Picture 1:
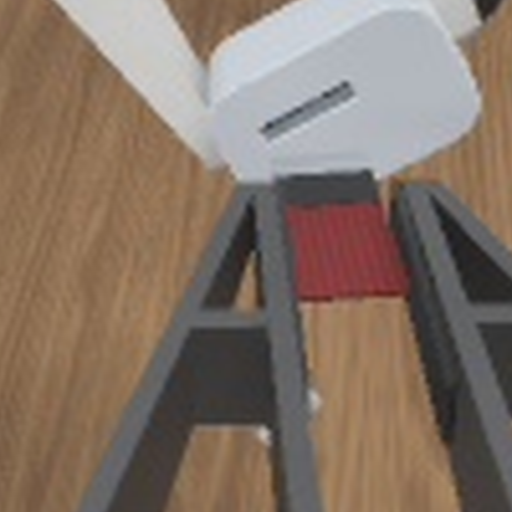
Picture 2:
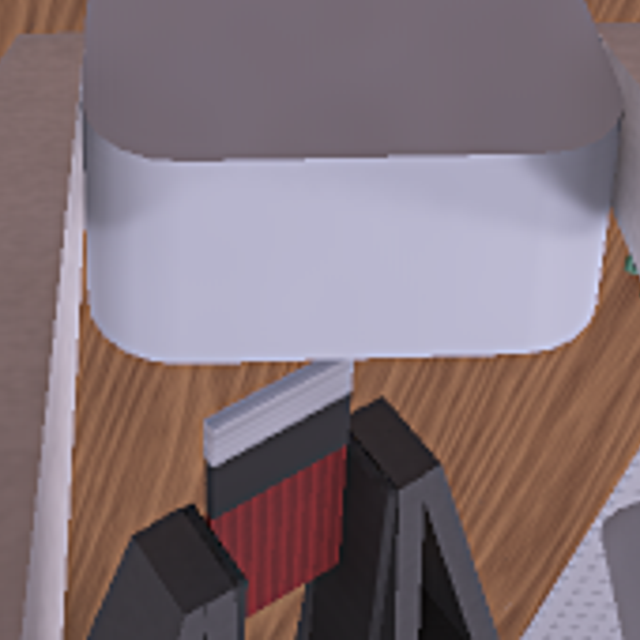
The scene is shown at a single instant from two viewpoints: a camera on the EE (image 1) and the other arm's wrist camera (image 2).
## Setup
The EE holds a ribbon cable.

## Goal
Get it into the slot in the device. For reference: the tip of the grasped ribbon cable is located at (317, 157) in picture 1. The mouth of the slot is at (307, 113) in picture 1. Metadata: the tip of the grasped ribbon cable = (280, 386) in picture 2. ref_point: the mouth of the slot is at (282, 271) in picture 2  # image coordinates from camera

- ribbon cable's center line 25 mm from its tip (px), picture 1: (353, 295)
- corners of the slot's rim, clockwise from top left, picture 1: (259, 129), (347, 82), (356, 97), (268, 144)
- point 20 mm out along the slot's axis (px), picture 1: (321, 195)
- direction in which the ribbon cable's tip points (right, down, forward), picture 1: [-0.05, -0.43, 0.90]
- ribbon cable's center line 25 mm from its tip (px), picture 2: (273, 596)
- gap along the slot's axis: 10.8 mm
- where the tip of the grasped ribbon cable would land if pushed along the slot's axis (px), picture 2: (284, 267)
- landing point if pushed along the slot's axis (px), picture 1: (310, 115)
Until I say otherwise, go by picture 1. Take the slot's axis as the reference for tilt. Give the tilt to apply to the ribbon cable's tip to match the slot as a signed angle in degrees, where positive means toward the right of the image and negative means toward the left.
+3°
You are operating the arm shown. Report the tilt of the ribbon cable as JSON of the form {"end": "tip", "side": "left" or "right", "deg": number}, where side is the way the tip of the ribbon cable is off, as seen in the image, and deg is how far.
{"end": "tip", "side": "left", "deg": 3}
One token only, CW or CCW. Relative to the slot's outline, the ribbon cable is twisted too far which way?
CW
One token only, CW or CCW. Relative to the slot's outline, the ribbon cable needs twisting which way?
CCW
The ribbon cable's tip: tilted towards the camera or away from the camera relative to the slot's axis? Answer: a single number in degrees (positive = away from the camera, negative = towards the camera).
-6
